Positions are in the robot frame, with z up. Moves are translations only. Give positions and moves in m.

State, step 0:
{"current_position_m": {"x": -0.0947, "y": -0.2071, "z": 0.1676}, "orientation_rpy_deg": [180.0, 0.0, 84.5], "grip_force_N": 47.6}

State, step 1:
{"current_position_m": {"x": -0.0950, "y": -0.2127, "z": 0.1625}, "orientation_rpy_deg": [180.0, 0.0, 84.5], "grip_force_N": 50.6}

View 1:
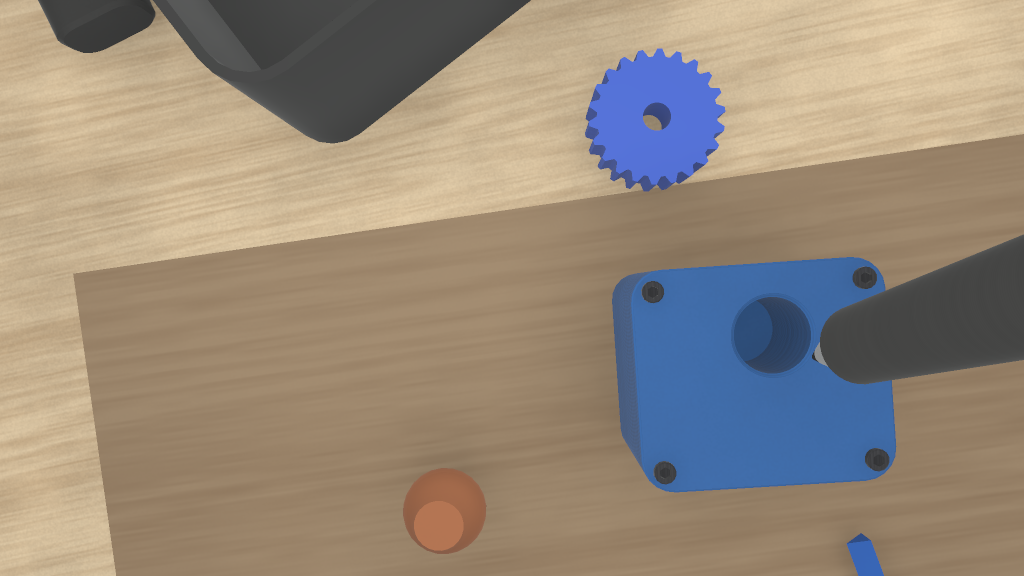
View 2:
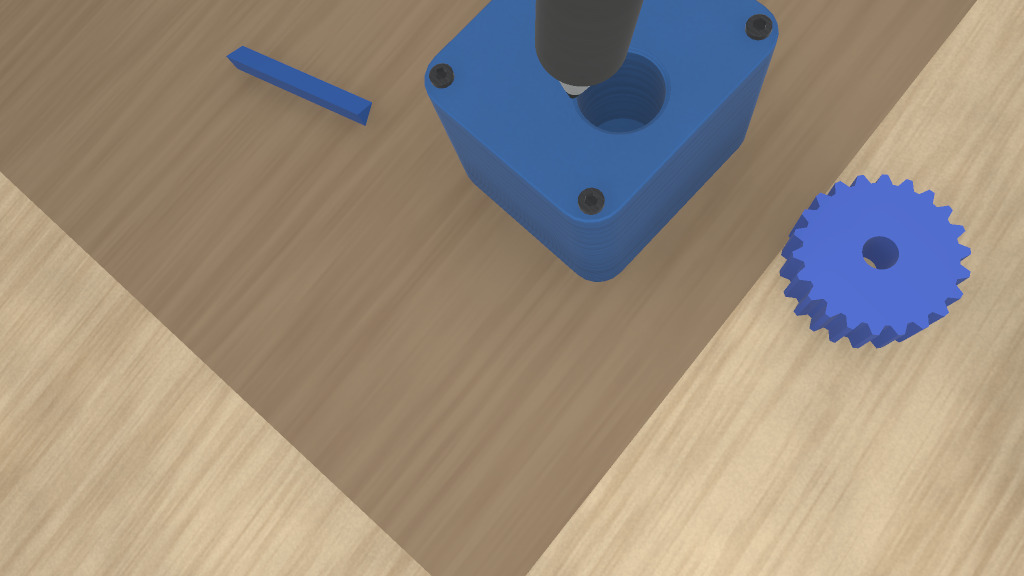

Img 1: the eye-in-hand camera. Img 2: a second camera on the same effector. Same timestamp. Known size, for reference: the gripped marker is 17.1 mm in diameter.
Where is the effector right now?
{"x": -0.0950, "y": -0.2127, "z": 0.1625}

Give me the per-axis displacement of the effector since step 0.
{"x": -0.0003, "y": -0.0056, "z": -0.0051}

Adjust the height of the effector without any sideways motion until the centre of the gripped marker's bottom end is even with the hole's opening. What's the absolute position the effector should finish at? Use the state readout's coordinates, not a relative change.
{"x": -0.0950, "y": -0.2127, "z": 0.1591}

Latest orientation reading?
[180.0, 0.0, 84.5]
